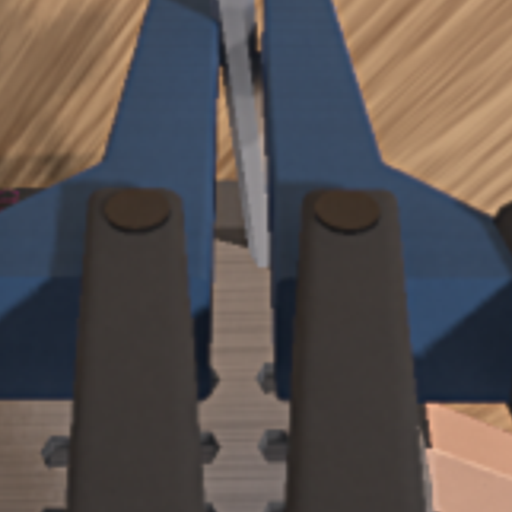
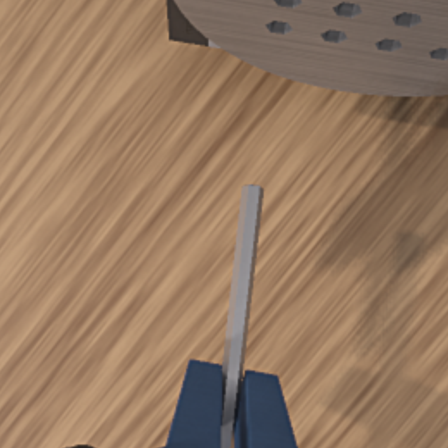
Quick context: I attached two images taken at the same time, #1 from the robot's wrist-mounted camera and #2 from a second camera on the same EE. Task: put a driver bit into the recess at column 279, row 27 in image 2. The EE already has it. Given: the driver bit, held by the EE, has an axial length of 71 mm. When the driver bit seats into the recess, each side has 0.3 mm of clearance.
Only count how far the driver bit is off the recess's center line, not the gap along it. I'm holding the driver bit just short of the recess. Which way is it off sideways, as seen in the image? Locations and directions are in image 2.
Left.

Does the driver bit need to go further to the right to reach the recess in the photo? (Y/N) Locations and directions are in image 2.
Y

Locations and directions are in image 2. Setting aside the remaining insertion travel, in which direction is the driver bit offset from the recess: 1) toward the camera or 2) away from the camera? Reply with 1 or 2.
2

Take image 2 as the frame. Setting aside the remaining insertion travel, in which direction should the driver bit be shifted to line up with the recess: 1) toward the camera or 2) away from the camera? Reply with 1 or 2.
1

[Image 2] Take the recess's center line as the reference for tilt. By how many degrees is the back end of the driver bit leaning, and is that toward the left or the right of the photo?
1.7°, toward the right.
